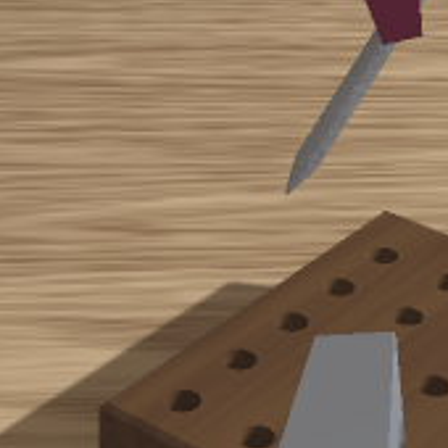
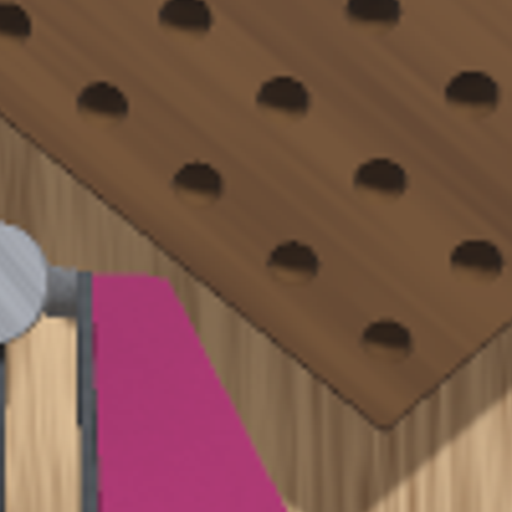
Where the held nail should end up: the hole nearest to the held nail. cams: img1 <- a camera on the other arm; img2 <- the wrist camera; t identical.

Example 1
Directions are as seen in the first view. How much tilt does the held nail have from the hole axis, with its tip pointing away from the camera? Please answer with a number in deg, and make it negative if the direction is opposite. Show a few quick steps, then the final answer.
If it were straight, the held nail would be seen about 61° from end-on
It's seen about 81° from end-on
Its tail end leans 81 - 61 = 20° away from the camera, so its tip points towards the camera
Final answer: -20

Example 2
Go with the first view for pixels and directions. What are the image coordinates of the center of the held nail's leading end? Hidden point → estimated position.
(286, 193)

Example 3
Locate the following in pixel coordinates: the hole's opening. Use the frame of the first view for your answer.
(291, 321)

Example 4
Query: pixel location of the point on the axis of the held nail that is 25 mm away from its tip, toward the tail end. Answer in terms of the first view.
(372, 57)

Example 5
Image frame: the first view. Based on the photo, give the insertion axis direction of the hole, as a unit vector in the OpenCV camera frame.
[-0.09, 0.88, 0.47]

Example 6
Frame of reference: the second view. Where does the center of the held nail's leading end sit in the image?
(170, 308)

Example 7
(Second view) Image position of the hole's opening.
(198, 185)

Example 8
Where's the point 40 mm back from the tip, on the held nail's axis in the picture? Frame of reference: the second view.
(13, 285)

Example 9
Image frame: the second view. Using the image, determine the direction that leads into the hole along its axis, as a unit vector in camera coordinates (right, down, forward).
[0.18, -0.31, 0.93]

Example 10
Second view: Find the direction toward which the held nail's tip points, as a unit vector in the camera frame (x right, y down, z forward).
[0.39, 0.22, 0.89]

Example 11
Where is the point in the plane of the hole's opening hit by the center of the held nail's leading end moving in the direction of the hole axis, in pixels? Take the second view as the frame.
(187, 201)

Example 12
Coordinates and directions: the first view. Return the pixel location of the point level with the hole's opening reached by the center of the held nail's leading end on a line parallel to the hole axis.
(278, 317)

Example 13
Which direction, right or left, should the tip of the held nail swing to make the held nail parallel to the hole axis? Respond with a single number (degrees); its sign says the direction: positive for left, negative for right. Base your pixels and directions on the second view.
17

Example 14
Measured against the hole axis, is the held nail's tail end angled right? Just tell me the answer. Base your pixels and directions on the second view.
no
